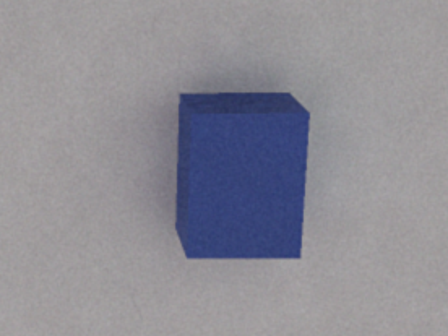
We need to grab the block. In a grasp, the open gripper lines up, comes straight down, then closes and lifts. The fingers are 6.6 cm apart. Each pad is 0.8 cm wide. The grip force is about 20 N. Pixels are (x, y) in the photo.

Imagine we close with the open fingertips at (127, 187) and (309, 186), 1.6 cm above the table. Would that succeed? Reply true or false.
true
